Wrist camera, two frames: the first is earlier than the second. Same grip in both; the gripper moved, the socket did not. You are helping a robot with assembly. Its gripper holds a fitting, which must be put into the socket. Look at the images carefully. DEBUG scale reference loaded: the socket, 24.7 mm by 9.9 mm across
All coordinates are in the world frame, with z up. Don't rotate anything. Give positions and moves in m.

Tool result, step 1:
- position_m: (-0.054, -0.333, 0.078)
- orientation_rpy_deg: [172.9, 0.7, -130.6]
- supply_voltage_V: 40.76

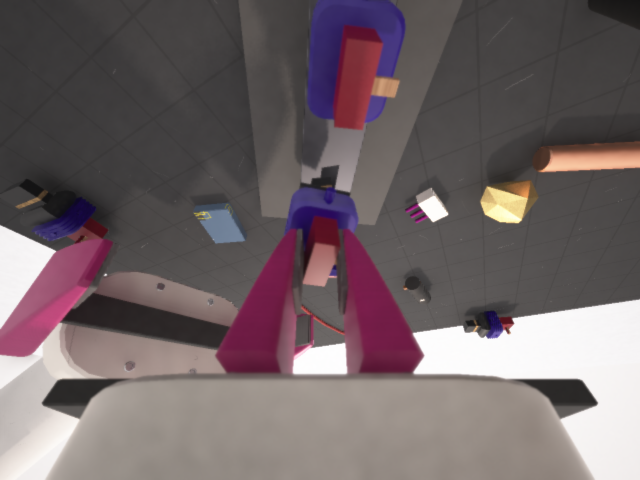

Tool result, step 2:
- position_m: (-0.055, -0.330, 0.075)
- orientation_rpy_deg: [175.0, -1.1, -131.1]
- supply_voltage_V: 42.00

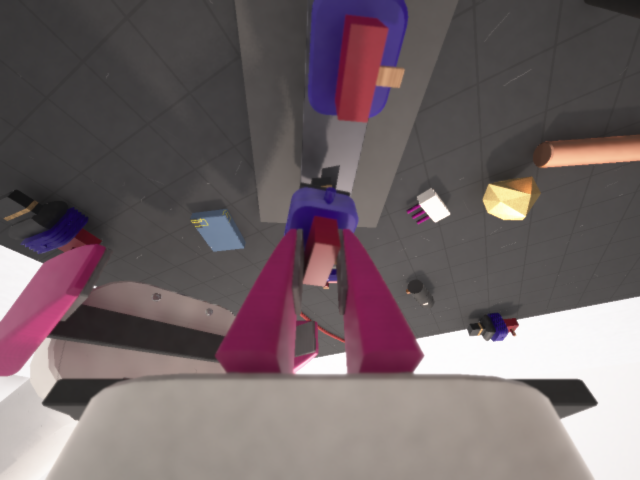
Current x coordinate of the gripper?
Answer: -0.055
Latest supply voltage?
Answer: 42.00 V
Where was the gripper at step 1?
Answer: (-0.054, -0.333, 0.078)
